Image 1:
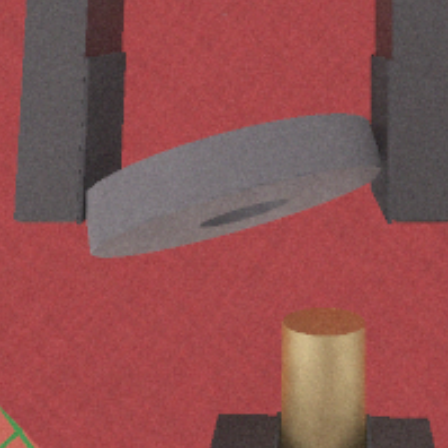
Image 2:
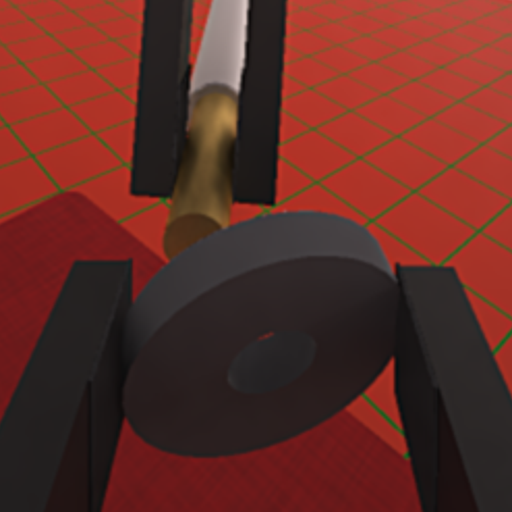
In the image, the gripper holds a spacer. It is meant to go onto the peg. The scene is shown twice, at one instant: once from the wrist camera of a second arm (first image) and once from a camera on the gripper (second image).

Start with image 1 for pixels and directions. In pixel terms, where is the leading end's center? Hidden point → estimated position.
[244, 213]

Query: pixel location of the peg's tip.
[324, 321]

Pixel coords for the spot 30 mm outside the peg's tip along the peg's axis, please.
[326, 134]

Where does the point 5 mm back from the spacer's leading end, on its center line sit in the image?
[237, 183]

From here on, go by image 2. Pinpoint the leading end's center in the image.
[259, 311]

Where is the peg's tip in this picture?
[195, 243]

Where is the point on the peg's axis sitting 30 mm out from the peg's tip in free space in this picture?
[172, 380]

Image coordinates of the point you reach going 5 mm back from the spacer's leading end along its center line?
[267, 341]

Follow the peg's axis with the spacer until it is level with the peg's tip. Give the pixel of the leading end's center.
[261, 243]

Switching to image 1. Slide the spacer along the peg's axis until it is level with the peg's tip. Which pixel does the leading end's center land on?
[240, 321]

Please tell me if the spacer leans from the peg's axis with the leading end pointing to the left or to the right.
right

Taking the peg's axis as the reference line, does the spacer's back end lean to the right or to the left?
left

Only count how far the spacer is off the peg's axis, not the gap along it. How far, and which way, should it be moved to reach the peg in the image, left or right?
14 mm right

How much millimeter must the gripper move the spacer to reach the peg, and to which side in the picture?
14 mm to the right

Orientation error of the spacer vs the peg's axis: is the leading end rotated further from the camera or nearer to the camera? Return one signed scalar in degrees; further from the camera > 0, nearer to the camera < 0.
-16

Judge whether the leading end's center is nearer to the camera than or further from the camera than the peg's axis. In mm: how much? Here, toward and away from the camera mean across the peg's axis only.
0 mm

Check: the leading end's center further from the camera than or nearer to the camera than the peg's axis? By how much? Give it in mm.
0 mm

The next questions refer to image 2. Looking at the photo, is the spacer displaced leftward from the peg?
No

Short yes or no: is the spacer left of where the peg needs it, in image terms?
No
